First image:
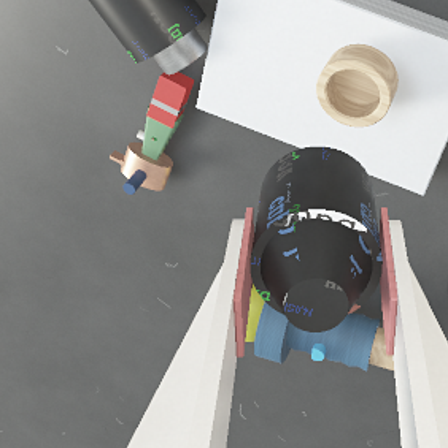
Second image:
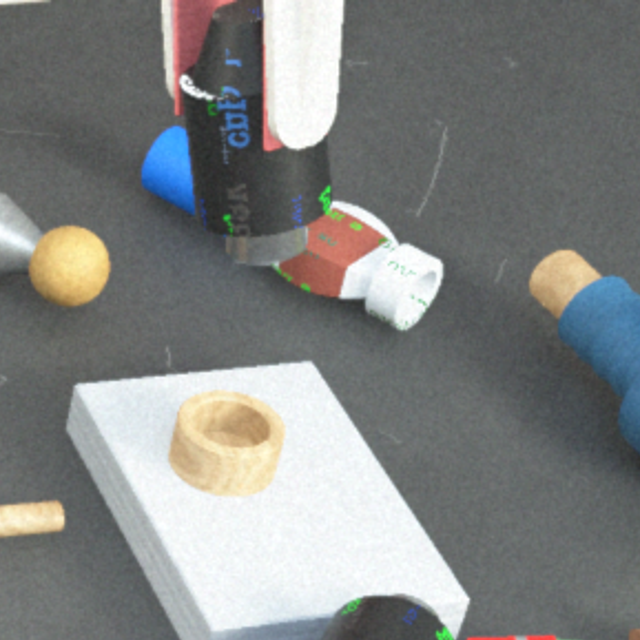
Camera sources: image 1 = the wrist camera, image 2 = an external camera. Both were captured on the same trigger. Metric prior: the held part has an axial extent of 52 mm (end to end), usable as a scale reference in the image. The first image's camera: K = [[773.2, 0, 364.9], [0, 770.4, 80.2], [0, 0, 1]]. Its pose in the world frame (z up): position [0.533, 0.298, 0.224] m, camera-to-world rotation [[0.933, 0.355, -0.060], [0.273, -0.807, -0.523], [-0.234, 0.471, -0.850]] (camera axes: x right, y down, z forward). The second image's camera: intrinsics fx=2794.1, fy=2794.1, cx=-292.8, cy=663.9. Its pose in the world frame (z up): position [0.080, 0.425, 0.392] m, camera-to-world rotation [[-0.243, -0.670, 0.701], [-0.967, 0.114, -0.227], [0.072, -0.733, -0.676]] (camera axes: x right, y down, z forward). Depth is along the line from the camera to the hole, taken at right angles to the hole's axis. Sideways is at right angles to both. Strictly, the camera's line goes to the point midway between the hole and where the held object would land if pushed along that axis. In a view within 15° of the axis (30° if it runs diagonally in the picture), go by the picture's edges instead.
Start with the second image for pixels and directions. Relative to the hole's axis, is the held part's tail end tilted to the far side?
yes

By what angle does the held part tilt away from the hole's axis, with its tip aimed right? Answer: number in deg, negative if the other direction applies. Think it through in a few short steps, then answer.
Tip at (267, 247)
50 mm back along its center line: (245, 20)
If it were straight, that would be at (320, 35)
The difference has a component of 77.0 px left
At about 5.11 px/mm, that's 77.0 / 5.11 = 15.1 mm
Its tail end leans asin(15.1 / 50) = 18° that way, so its tip points right
Final answer: 18

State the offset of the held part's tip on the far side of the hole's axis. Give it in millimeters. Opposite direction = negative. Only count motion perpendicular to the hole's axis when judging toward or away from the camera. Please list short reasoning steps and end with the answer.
The second image: tip at (267, 247), hole at (232, 422)
The first image: tip at (317, 179), hole at (352, 94)
Let g be the gap along the axis, d the offset away from the second image's camera, and s the offset to the right in the second image
s ≈ -1.6 mm
In the second image it looks 36.8 mm out along the axis: 0.81 g + 0.59 d = 36.8
In the first image it looks 1.8 mm across the axis (right is positive): 0.92 d - 0.39 s = 1.8
Solving: g = 44.5 mm, d = 1.3 mm
Final answer: 1.3

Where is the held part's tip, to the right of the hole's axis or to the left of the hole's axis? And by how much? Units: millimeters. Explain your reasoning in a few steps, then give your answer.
Tip at (267, 247), hole at (232, 422)
Gap along the axis ≈ 44.6 mm
Pushed straight in, it lands at (225, 417)
Its miss has a component of 7.5 px left
Scale that way ≈ 4.62 px/mm
Offset = 7.5 / 4.62 = 1.6 mm
Final answer: 1.6 mm left
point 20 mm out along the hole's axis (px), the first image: (335, 128)
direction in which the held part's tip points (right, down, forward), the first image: [-0.05, -0.36, 0.93]
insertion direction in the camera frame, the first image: [0.23, -0.47, 0.85]
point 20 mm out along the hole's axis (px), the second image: (250, 348)
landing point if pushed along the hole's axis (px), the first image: (359, 95)

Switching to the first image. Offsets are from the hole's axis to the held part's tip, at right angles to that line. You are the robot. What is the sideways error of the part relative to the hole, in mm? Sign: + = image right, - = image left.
+1.8 mm
